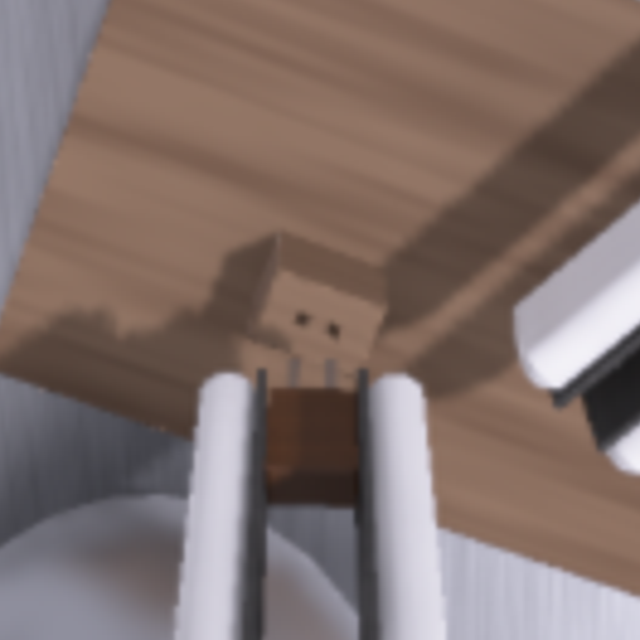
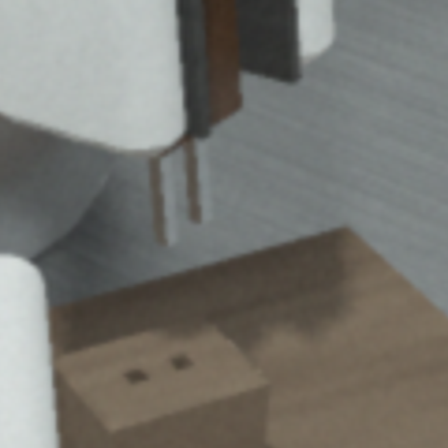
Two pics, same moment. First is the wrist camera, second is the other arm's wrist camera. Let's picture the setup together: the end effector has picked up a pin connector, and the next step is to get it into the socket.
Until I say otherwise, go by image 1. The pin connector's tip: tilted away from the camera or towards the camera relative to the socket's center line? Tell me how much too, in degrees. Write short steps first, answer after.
If it were straight, the pin connector would be seen about 25° from end-on
It's seen about 34° from end-on
Its back end leans 34 - 25 = 9° away from the camera, so its tip points towards the camera
So: towards, 9°

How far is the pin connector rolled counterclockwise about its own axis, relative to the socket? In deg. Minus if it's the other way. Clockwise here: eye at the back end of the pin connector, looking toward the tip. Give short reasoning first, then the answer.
Across its tip, its midline runs from [288, 362] to [335, 363]
Matched to the socket, that would run from [290, 355] to [333, 370]
So it's rolled about 21° counterclockwise
So: +21
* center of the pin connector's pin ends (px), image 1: [312, 362]
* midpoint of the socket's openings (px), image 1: [317, 325]
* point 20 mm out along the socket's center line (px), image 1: [316, 413]
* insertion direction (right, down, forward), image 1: [0.00, -0.41, 0.91]
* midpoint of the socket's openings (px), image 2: [159, 367]
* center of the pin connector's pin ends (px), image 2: [183, 230]
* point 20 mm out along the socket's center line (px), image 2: [172, 110]
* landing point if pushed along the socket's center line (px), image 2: [175, 370]
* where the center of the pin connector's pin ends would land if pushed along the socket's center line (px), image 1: [312, 316]

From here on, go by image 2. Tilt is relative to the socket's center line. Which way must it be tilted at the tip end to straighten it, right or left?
left

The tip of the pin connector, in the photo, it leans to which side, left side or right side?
right
